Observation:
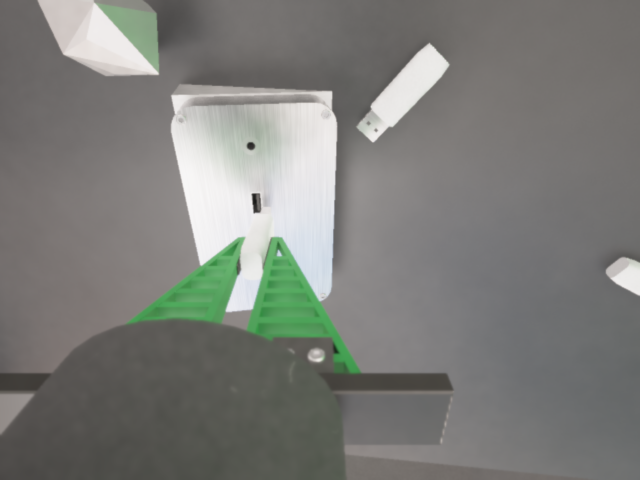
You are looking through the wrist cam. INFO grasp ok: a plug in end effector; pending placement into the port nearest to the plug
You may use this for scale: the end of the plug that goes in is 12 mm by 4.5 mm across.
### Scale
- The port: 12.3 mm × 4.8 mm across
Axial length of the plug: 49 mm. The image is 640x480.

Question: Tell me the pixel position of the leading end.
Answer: [267, 217]

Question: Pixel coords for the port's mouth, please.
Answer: [256, 203]

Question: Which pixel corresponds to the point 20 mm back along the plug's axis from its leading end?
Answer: [261, 234]

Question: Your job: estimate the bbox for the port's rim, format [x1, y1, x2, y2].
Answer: [250, 192, 262, 213]

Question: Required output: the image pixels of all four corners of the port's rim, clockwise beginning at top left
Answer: [250, 193], [260, 192], [262, 213], [253, 213]

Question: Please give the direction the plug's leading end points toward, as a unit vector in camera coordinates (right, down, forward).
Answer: [0.00, -0.46, 0.89]

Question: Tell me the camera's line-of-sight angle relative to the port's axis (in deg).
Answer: 28

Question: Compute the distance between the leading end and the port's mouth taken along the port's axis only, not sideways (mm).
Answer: 7

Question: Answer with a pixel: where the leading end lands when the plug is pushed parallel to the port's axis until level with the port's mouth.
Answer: [266, 210]

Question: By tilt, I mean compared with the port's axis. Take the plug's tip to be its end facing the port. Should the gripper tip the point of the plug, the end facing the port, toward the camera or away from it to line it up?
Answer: Toward the camera

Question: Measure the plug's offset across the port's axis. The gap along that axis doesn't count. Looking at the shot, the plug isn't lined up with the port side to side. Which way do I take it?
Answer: Left

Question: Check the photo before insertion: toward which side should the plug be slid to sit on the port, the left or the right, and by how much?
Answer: The left, 5 mm

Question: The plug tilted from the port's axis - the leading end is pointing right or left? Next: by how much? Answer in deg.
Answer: 9° right

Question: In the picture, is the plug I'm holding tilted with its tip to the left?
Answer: No

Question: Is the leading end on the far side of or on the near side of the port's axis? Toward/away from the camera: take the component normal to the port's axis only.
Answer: far side

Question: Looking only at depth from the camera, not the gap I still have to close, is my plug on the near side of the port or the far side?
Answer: It's on the far side.
